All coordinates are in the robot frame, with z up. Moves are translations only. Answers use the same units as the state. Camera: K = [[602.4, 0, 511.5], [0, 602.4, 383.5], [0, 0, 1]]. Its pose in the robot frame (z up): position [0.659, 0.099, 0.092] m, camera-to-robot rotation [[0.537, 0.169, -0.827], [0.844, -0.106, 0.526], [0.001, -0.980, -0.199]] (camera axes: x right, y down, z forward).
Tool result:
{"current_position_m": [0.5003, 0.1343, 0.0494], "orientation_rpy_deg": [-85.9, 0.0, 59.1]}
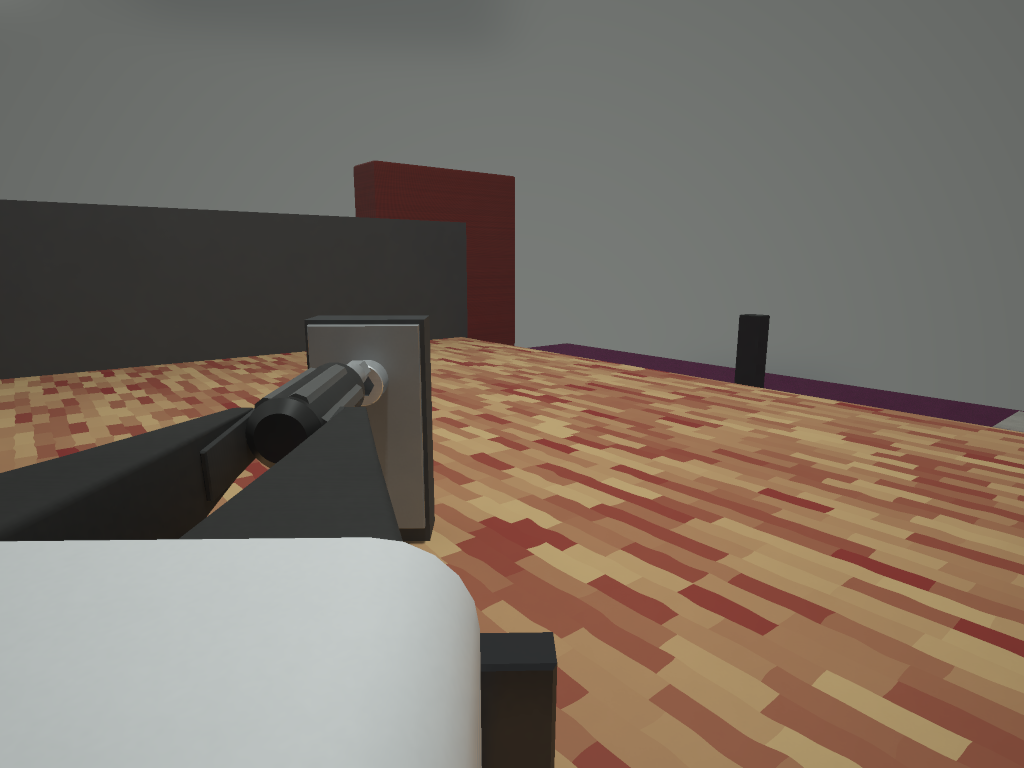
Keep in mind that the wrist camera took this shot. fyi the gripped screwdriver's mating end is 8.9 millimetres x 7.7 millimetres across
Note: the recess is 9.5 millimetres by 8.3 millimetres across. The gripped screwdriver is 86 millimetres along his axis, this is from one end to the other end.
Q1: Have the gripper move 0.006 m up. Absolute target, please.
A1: [0.5003, 0.1343, 0.0554]

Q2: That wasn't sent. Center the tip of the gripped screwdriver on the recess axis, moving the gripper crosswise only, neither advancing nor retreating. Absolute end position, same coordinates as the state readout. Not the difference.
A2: [0.5002, 0.1342, 0.0428]
